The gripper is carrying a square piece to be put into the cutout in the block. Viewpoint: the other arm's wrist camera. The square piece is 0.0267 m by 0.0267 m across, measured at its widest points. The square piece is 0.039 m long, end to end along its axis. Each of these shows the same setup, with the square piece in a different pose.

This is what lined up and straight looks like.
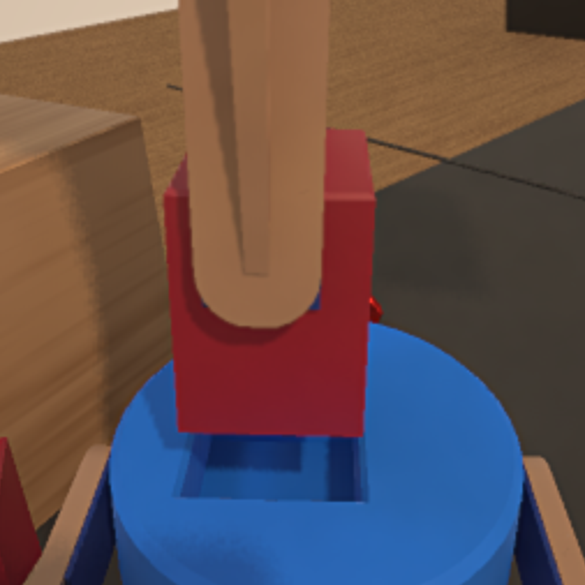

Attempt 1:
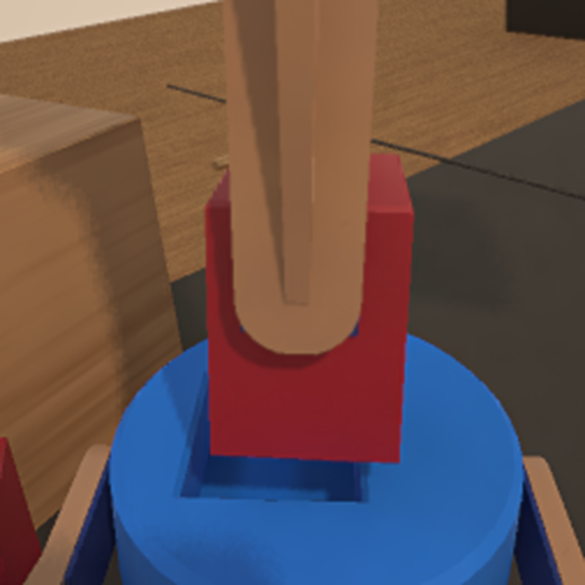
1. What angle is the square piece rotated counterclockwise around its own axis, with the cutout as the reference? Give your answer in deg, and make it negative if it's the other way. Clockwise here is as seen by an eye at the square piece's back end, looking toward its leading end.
-2
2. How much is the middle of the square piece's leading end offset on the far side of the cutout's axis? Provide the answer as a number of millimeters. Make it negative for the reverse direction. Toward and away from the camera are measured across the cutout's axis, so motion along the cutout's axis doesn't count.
-3
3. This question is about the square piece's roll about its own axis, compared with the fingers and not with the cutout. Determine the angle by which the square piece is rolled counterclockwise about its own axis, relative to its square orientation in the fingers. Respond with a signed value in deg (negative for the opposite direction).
-1
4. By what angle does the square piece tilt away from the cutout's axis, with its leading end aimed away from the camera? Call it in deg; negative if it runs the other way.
-5
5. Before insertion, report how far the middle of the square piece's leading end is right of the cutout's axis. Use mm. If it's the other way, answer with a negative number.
+5
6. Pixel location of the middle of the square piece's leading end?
(309, 405)
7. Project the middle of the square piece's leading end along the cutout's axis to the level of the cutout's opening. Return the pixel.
(309, 442)

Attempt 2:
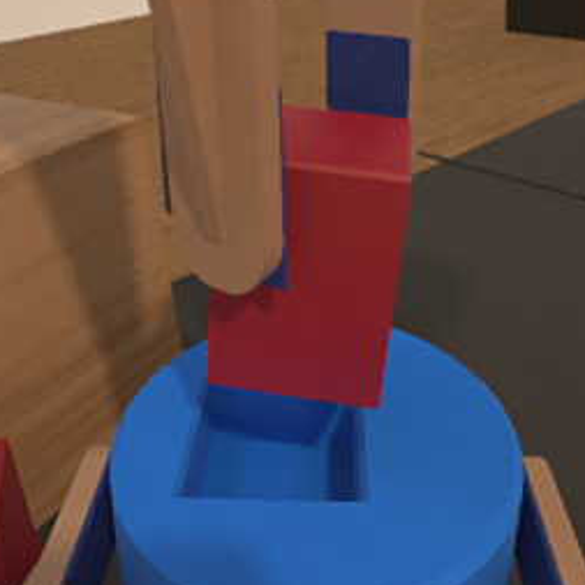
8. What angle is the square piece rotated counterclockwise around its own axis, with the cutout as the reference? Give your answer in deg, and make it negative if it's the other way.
-7
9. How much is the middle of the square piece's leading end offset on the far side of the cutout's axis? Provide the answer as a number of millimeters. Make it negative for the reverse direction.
+7
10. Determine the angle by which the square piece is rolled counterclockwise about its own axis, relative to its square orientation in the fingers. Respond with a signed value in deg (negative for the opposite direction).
+26
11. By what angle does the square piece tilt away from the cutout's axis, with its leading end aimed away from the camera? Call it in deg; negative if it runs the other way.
0
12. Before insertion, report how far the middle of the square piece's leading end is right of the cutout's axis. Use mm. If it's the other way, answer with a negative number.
+5
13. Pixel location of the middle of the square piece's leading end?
(304, 347)
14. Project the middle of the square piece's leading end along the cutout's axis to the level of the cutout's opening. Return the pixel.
(303, 402)

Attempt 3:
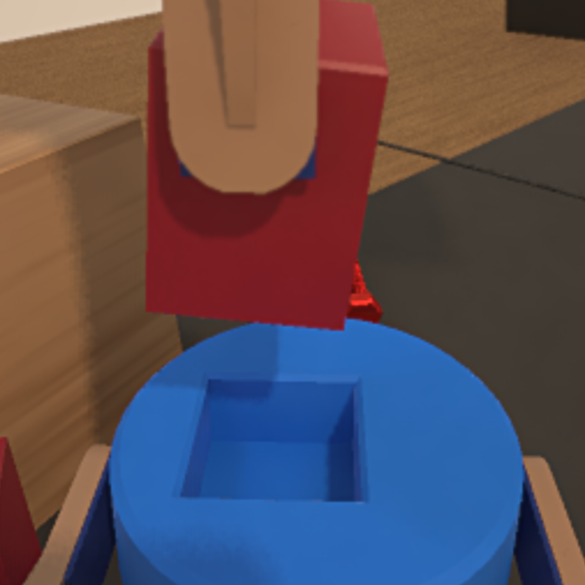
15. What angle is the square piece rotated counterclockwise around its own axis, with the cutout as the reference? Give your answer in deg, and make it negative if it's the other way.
+1
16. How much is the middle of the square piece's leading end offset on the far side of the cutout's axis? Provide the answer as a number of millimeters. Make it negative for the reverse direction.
0
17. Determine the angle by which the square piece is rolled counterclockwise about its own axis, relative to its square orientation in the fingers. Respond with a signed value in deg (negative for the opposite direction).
0
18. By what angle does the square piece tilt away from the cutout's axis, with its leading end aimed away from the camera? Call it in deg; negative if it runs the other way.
+8
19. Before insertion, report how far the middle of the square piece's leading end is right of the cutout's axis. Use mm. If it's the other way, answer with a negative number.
-3
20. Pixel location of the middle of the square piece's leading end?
(253, 265)
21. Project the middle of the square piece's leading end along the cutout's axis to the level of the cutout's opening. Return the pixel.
(256, 428)

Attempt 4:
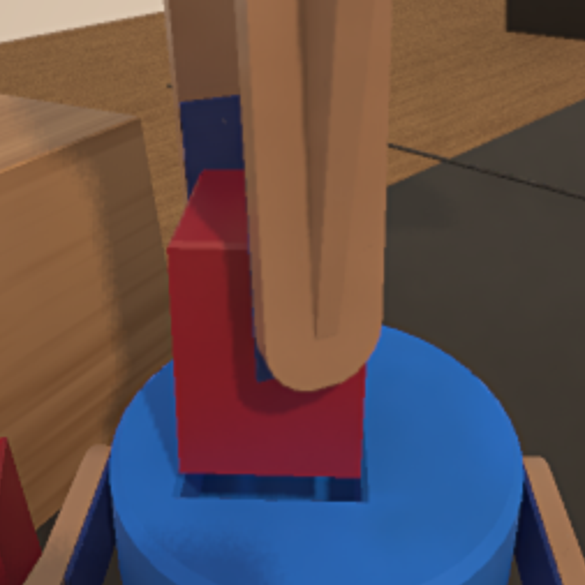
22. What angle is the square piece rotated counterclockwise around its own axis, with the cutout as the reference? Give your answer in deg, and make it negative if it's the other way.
0
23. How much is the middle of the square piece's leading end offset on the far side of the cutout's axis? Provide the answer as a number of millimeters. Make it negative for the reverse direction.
0
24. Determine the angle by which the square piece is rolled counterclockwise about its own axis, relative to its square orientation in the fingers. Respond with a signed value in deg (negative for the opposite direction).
-24
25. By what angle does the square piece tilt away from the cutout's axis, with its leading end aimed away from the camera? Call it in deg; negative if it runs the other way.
0
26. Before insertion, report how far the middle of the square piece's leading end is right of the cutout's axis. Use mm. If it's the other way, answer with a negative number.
0
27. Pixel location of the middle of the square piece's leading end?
(276, 416)
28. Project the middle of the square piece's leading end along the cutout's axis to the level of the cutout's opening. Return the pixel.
(276, 429)

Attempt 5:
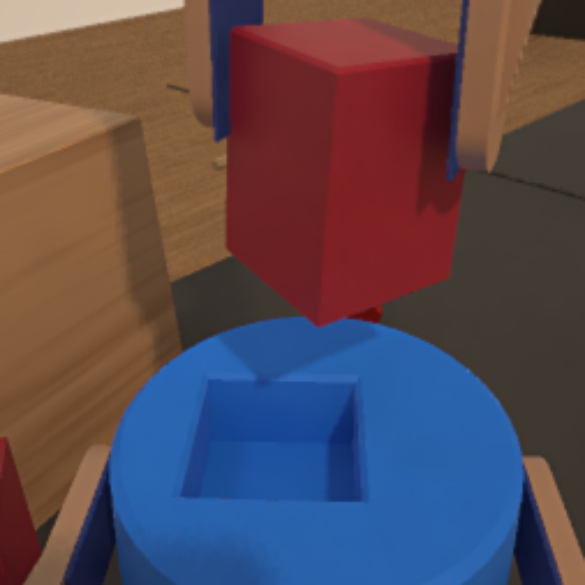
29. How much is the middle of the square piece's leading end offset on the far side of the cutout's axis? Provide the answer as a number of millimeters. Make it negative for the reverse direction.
+10
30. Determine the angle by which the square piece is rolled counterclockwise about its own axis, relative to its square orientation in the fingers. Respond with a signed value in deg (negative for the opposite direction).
-31
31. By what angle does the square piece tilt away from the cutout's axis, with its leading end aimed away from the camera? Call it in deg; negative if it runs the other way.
+1
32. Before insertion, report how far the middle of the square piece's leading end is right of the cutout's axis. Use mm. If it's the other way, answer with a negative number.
+9
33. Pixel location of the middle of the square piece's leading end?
(334, 266)
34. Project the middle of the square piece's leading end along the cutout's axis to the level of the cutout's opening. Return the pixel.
(330, 391)

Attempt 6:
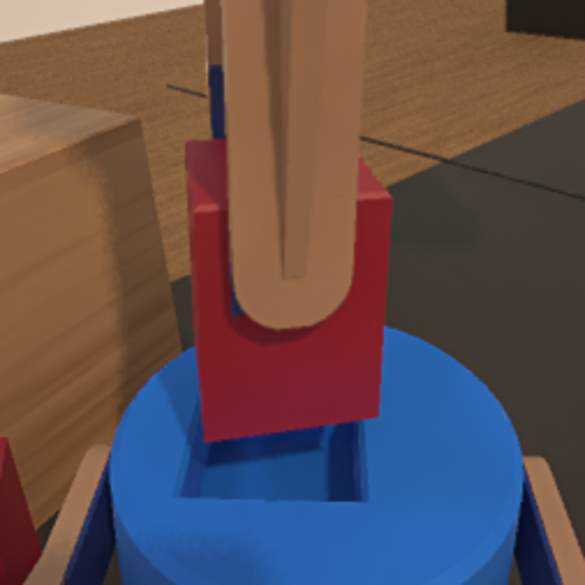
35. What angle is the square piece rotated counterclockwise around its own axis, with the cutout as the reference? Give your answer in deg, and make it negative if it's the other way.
+13
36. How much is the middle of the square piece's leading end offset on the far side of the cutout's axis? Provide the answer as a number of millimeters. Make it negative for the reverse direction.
+4
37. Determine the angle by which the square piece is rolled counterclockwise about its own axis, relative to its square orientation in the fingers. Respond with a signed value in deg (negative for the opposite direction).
0
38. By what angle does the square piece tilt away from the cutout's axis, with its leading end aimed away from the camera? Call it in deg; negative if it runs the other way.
0
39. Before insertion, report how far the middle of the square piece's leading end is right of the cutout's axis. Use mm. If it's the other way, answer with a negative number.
0
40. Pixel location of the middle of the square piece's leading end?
(279, 377)
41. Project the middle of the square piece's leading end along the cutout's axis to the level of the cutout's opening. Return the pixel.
(279, 413)

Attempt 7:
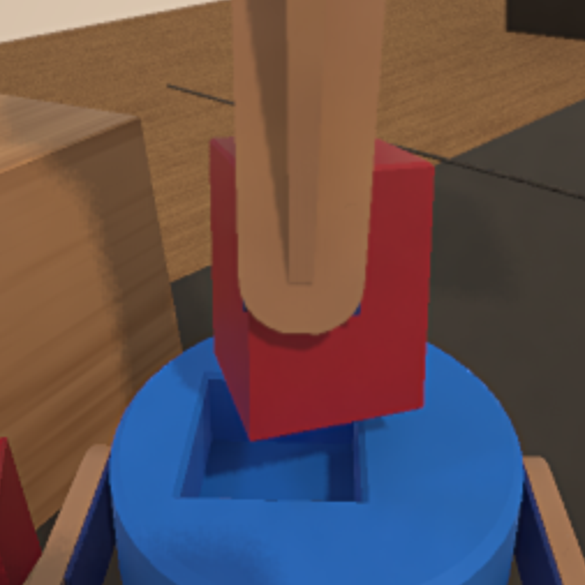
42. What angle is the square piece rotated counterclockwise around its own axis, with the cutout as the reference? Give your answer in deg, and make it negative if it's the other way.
+20
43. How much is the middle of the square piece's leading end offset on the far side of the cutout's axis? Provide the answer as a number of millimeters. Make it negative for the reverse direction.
0
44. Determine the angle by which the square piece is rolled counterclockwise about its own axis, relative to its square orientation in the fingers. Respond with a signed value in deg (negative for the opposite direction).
+20
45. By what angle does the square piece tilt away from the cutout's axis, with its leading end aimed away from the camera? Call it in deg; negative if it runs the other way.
-8
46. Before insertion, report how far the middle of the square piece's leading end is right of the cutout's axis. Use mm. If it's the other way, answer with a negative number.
+6
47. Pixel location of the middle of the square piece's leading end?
(311, 381)
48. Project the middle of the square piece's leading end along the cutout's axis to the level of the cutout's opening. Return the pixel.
(310, 430)
